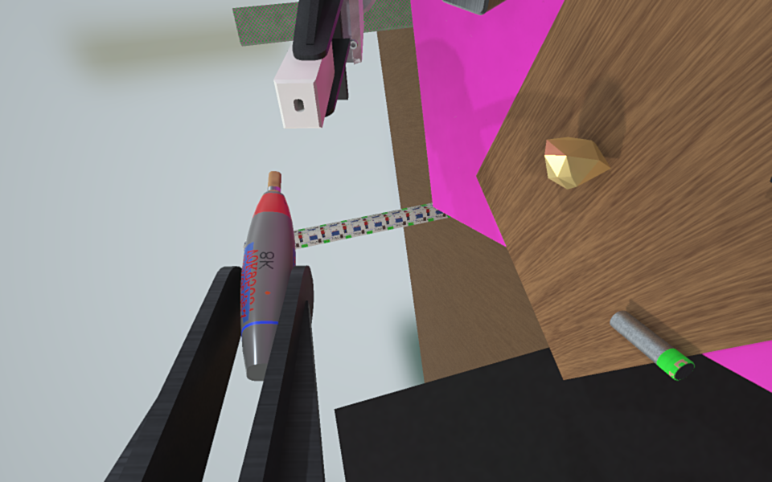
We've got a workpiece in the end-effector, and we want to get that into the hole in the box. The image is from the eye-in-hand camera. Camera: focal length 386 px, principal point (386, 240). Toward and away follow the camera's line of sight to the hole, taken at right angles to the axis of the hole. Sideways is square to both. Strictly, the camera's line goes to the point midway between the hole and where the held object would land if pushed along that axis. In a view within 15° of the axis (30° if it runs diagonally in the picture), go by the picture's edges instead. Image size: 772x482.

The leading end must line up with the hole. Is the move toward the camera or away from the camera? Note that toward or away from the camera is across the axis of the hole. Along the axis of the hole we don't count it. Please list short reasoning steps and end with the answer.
Leading end at (274, 177), hole at (298, 105)
Gap along the axis ≈ 48.6 mm
Pushed straight in, it lands at (301, 98)
Its miss has a component of 8.1 px toward the camera
Scale that way ≈ 2.56 px/mm
Offset = 8.1 / 2.56 = 3.2 mm
Answer: Away

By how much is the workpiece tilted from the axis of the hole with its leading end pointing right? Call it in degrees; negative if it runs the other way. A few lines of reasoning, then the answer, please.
Leading end at (274, 177)
50 mm back along its center line: (264, 352)
If it were straight, that would be at (217, 345)
The difference has a component of 46.5 px right
At about 5.85 px/mm, that's 46.5 / 5.85 = 7.9 mm
Its rear end leans asin(7.9 / 50) = 9° that way, so its leading end points left
Answer: -9

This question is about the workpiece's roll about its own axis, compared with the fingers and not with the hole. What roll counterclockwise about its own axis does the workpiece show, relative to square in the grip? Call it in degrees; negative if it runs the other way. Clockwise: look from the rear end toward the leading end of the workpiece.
-15

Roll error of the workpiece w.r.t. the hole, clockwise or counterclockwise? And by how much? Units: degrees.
15 degrees clockwise

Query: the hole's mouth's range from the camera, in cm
15.1 cm

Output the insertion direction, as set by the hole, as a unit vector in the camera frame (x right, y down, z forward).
[-0.01, -0.70, 0.71]

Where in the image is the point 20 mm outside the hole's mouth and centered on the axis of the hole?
(289, 133)

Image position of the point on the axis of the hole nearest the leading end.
(271, 186)
